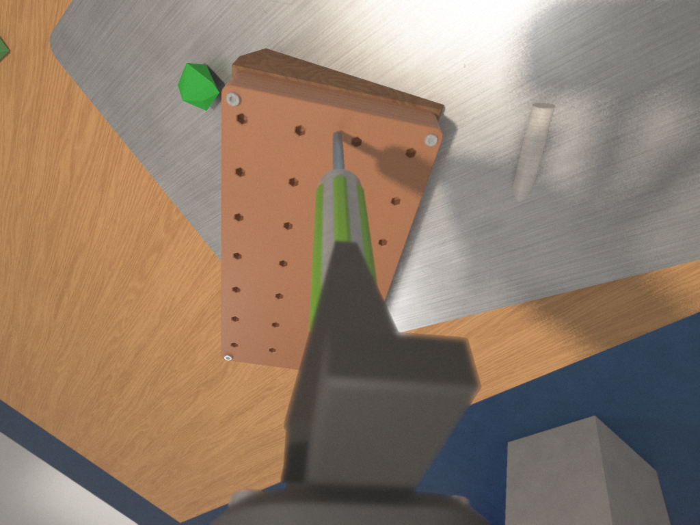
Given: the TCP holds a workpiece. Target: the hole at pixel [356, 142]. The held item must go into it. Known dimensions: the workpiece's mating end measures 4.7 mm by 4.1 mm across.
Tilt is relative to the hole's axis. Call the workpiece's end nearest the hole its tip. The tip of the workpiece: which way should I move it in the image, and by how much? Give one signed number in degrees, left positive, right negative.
-3°
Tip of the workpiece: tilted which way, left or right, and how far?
3° to the left
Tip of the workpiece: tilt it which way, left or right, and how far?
3° to the right
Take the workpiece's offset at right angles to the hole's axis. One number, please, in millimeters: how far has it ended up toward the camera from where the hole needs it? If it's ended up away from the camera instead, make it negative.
+3.8 mm
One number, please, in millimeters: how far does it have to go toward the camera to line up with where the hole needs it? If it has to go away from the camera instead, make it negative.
-3.8 mm
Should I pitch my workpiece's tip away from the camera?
No.
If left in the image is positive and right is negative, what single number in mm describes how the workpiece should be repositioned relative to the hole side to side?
-9.3 mm
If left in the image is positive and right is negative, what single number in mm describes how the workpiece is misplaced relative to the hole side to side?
+9.3 mm
